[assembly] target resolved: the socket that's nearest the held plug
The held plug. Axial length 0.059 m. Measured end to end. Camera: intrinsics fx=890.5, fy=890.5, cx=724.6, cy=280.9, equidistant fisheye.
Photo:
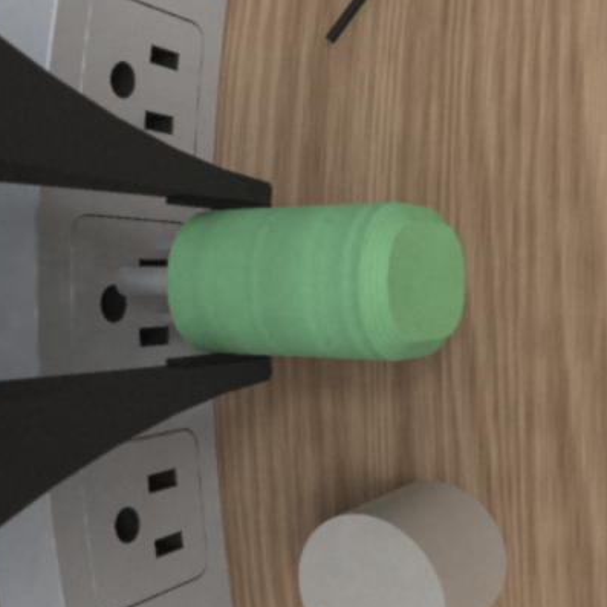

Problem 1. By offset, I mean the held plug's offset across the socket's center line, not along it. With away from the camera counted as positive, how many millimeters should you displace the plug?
3.5 mm
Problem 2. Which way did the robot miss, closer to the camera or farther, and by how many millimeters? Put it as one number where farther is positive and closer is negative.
-3.5 mm
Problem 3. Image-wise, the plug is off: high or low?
High
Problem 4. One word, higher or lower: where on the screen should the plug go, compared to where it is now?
lower
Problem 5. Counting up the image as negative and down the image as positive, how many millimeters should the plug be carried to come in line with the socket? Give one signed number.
+3.9 mm
